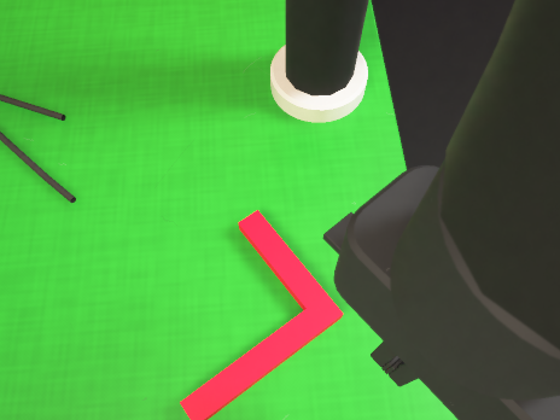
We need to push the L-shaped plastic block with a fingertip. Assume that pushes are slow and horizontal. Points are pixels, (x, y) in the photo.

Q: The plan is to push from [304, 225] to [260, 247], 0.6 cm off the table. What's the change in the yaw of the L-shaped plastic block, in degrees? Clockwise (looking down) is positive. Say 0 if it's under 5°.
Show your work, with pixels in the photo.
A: In the photo, it goes mostly left.
The center of mass is at [271, 316].
The push's line passes above the center of mass.
Pushing left, above the center of mass, turns it counterclockwise.
Answer: -13
